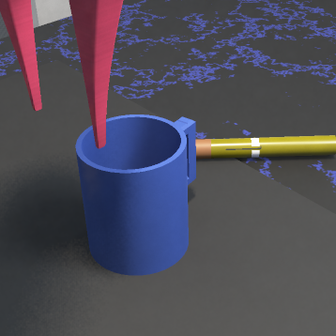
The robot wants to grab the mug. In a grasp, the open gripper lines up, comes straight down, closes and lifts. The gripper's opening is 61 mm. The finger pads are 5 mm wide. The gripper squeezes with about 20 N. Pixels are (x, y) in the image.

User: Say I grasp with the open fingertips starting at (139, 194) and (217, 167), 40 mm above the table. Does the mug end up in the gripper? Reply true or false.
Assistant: true
